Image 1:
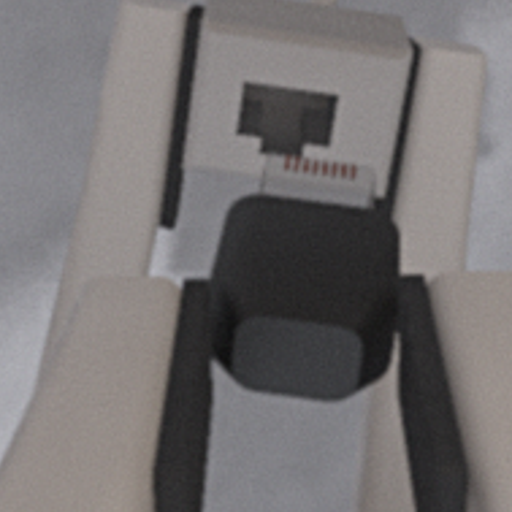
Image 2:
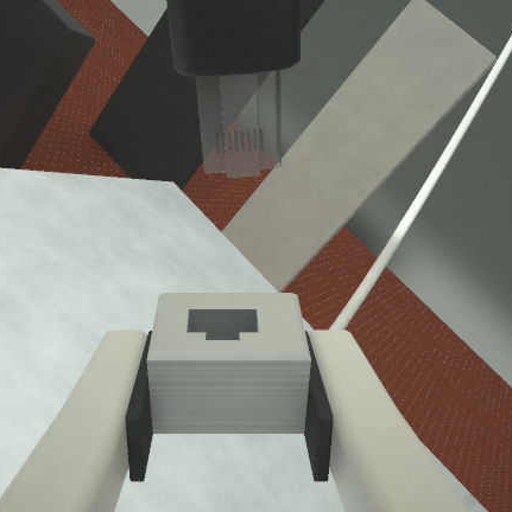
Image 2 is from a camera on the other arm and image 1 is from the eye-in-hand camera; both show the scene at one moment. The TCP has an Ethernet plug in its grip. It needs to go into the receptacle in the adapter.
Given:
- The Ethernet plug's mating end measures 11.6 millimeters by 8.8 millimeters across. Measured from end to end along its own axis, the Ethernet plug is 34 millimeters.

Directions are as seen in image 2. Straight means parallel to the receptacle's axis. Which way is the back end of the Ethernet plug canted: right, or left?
It's canted left.
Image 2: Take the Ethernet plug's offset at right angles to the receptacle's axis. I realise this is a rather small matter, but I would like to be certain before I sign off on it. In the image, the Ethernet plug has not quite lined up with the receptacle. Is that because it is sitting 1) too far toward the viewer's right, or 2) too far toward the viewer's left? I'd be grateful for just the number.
1
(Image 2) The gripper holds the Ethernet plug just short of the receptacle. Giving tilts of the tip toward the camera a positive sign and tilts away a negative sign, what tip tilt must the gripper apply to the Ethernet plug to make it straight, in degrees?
+5°
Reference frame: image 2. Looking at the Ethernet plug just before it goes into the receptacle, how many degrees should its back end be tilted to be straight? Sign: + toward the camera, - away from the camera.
-5°
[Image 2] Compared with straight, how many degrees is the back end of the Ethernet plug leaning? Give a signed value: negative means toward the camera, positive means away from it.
-5°
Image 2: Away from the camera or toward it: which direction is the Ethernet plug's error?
Away from the camera.
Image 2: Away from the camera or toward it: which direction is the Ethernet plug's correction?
Toward the camera.
